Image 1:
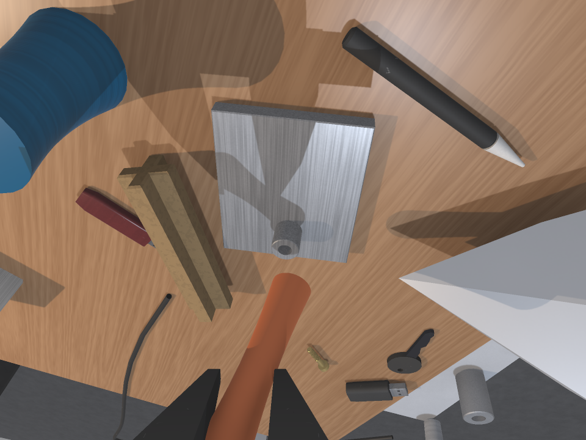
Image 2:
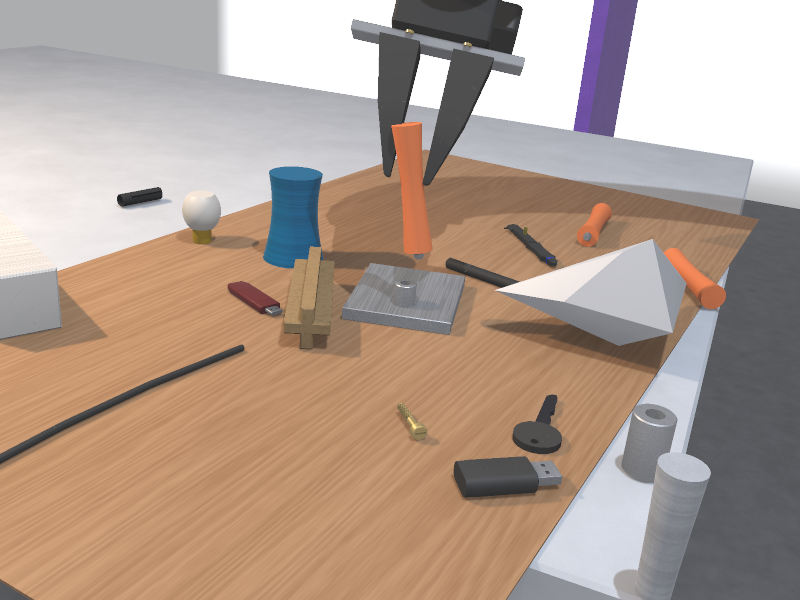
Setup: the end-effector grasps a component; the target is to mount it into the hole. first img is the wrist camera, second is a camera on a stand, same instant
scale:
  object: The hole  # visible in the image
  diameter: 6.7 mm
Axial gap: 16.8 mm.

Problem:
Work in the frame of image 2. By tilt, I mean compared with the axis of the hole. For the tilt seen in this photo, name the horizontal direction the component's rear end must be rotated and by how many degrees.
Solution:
Right, 10°
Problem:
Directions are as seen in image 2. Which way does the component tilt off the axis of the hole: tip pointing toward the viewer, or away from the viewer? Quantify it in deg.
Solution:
4° toward
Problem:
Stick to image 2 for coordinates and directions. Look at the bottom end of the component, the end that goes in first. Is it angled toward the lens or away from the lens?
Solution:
toward
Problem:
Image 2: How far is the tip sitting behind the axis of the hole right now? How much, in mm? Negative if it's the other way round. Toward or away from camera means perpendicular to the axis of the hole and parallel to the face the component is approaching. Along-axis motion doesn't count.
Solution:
-1
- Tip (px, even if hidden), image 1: [295, 278]
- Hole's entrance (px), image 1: [284, 250]
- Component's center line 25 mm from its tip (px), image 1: [276, 323]
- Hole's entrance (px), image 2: [405, 282]
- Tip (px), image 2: [419, 258]
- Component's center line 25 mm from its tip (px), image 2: [415, 217]
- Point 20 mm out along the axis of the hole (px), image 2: [408, 252]
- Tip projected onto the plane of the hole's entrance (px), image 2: [416, 284]
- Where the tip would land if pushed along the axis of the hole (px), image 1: [299, 251]
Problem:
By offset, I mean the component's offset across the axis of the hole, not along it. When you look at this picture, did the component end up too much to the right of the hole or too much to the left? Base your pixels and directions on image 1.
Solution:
right
